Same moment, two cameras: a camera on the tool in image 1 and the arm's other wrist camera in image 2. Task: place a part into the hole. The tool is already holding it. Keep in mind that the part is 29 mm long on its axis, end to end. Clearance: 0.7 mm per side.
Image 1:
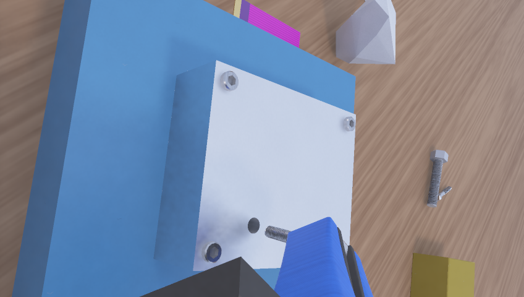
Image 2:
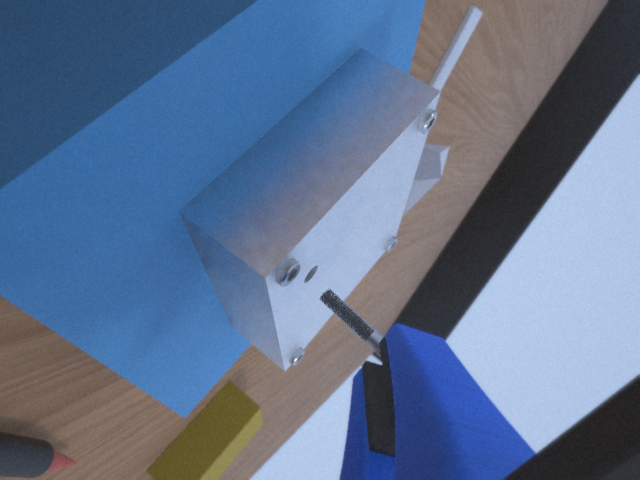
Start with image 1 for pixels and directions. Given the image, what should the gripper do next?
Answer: Swing the part's back end 5.8° toward the top of the picture, pivoting on its tip. Move the part 1.2 mm toward the top of the picture and 2.0 mm nearer to the camera. Then guide it straight in.
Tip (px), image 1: (268, 231)
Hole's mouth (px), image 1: (253, 225)
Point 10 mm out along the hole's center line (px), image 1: (274, 228)
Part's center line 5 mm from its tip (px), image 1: (279, 234)
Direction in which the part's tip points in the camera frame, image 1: [-0.67, -0.04, 0.74]
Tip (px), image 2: (324, 293)
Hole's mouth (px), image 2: (311, 274)
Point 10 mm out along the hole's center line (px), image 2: (343, 298)
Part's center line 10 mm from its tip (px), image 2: (354, 321)
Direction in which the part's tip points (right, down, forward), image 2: [-0.71, -0.63, 0.32]
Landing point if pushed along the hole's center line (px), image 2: (307, 281)
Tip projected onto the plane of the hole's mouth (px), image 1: (257, 229)

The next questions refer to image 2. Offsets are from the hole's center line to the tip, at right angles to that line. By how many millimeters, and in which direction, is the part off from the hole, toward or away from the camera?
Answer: 1.4 mm away from the camera

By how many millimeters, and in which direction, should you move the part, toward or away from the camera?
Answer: 1.4 mm toward the camera
